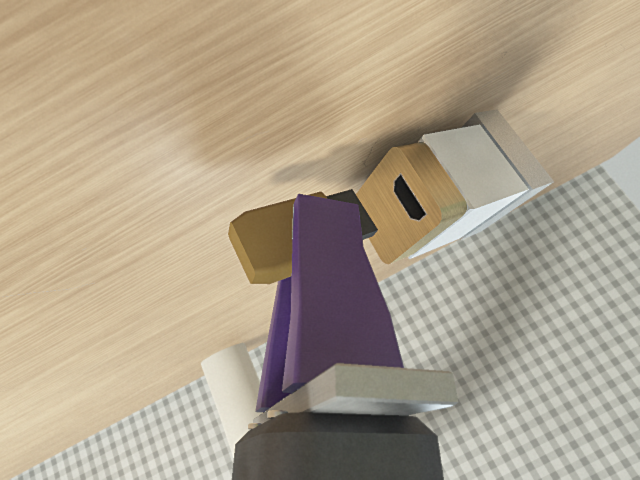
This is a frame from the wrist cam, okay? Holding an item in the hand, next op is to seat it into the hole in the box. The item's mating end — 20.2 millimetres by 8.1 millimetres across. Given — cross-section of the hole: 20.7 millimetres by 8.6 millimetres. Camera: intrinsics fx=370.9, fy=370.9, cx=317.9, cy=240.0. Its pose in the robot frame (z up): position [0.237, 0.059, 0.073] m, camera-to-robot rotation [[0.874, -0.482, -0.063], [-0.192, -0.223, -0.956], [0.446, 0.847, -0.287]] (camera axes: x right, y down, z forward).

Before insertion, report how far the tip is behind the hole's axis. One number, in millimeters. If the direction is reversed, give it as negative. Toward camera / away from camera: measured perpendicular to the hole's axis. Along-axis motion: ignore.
+1.2

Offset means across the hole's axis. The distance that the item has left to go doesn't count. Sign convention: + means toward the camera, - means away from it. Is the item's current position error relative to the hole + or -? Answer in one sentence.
The error is -.

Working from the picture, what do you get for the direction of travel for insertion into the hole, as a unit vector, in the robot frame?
[0.82, -0.58, 0.00]

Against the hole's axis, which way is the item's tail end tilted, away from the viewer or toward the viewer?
away

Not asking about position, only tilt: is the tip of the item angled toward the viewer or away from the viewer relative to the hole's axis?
toward

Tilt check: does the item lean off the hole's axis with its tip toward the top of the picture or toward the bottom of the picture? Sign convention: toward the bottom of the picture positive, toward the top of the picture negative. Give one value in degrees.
-0.8

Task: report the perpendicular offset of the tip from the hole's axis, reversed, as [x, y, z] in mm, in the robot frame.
[0.7, 1.0, 0.0]

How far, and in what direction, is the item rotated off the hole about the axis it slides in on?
3.0 degrees counterclockwise

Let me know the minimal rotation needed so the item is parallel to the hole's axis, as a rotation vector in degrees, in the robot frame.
[0, 0, -2]

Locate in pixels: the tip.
(361, 214)

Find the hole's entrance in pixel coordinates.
(407, 199)

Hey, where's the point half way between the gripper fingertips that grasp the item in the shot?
(318, 219)

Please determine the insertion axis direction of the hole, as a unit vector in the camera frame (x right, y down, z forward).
[0.83, -0.27, 0.50]

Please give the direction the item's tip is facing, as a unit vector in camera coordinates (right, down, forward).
[0.84, -0.28, 0.47]

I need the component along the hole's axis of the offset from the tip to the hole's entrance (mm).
25.2 mm

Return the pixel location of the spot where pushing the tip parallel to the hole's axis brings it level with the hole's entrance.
(406, 201)
